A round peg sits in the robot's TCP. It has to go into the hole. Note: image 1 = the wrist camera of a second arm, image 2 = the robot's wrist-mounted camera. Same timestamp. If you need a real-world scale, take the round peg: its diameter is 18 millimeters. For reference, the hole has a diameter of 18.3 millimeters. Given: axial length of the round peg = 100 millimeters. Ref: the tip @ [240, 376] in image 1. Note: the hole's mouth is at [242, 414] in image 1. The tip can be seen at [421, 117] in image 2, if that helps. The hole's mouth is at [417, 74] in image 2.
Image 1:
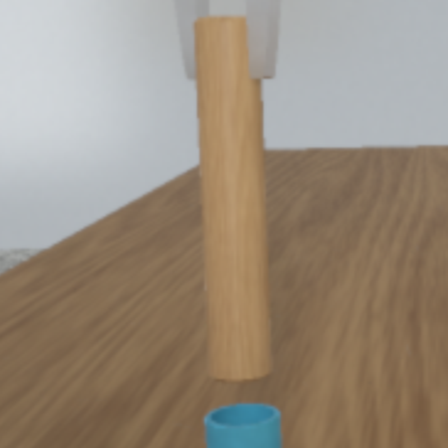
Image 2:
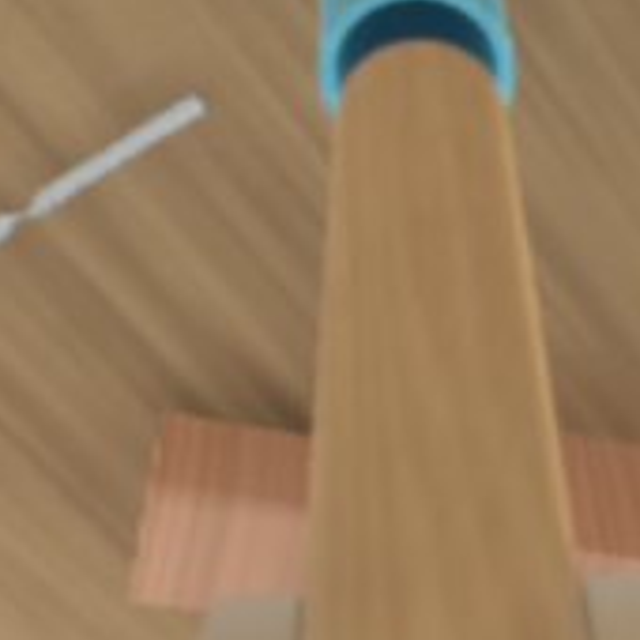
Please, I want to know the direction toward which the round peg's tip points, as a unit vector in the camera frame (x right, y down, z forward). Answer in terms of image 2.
[-0.13, -0.48, 0.87]
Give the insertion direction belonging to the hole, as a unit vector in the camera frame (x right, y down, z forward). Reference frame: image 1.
[0.02, 0.98, 0.21]
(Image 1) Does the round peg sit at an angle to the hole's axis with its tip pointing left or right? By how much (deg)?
left, 1°
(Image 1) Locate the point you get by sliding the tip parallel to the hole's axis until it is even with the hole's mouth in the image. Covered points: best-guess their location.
[242, 414]
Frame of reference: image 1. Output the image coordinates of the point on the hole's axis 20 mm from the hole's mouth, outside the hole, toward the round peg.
[238, 348]
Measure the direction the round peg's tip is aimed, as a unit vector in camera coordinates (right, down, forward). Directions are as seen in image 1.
[0.01, 0.99, 0.16]
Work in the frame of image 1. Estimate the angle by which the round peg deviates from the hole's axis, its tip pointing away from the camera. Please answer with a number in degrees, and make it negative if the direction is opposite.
-3
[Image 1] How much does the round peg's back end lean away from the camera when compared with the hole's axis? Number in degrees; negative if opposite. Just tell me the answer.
3
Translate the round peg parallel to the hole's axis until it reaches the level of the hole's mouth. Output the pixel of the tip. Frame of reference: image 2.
[417, 74]
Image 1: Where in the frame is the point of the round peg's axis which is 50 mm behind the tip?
[233, 202]
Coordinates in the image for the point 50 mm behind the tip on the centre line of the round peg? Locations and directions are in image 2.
[431, 351]
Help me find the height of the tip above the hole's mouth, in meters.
0.012 m
